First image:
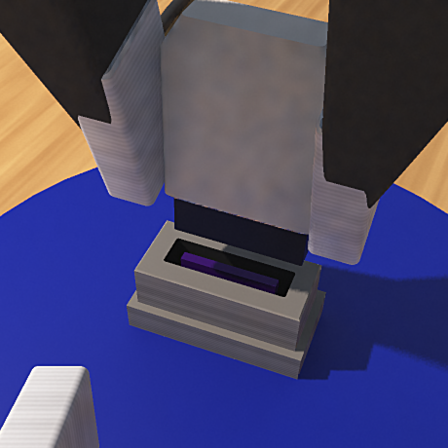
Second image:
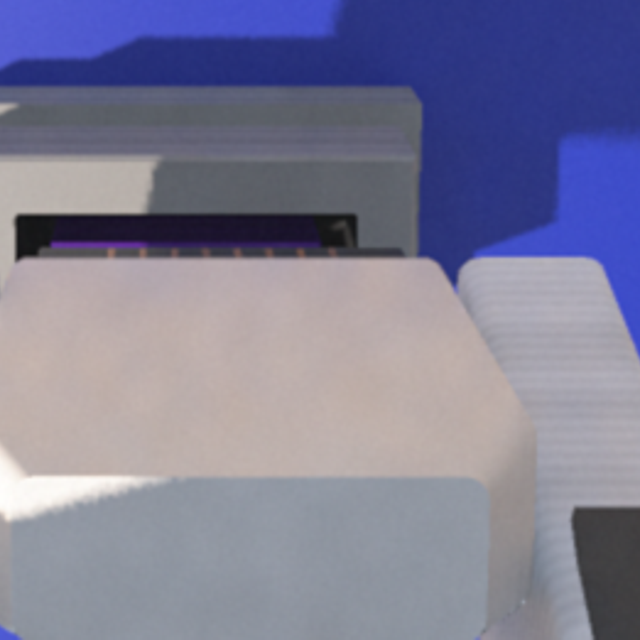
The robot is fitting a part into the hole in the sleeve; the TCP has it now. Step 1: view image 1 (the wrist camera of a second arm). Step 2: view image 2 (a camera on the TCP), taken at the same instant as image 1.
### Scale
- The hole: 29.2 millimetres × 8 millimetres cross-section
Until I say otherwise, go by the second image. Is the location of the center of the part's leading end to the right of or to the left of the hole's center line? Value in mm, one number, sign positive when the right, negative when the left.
2.7

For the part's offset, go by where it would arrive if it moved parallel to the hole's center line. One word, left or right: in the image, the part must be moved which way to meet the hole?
left

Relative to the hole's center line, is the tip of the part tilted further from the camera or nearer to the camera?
Further
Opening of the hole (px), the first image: [229, 266]
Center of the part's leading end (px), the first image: [242, 237]
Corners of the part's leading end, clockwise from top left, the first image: [187, 209], [311, 244], [301, 267], [174, 230]
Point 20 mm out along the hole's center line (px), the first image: [231, 200]
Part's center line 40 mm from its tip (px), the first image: [256, 63]
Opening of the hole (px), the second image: [186, 258]
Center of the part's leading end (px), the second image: [220, 293]
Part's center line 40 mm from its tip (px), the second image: [243, 499]
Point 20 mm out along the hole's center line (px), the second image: [188, 343]
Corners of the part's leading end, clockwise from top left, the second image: [39, 247], [402, 247], [400, 338], [40, 338]
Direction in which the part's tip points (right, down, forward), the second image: [0.00, -0.14, 0.99]
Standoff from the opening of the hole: 10.0 mm
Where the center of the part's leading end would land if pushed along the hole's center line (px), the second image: [217, 253]
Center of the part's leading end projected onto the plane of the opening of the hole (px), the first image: [240, 268]

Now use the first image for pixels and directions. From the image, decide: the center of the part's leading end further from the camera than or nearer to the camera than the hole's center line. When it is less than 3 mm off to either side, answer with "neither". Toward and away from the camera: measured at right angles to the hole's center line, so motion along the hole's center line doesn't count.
neither

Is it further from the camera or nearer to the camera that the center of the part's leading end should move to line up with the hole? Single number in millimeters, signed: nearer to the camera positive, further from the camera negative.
-0.5
